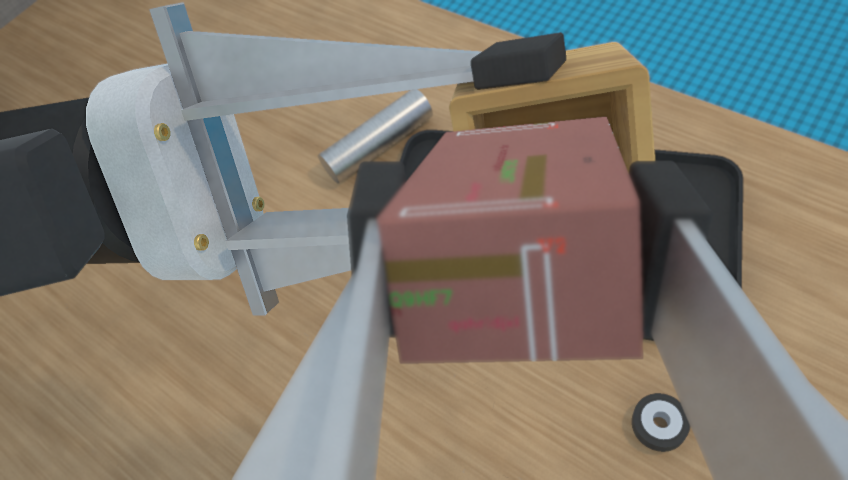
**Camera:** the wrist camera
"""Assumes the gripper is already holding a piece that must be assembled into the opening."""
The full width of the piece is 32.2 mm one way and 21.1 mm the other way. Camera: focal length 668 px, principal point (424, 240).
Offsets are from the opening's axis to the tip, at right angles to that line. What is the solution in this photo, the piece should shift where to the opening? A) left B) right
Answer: B

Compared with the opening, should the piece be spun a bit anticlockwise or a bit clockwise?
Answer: anticlockwise

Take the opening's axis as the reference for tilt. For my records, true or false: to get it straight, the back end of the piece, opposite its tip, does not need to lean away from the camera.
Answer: False

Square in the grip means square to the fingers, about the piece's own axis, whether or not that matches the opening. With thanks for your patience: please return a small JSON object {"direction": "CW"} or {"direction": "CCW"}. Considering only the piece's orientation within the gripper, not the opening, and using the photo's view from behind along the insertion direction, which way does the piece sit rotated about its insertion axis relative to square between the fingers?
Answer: {"direction": "CCW"}

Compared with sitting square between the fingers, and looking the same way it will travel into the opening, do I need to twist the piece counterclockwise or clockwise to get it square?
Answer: clockwise

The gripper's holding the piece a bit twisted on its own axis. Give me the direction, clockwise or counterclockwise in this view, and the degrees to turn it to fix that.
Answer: Clockwise, 7°

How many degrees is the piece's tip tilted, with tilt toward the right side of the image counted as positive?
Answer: 3°

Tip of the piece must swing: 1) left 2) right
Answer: 1

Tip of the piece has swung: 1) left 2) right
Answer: 2

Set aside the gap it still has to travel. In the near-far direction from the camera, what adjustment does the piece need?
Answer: Move it farther from the camera.

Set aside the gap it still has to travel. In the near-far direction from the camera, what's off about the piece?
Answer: It's too near the camera.
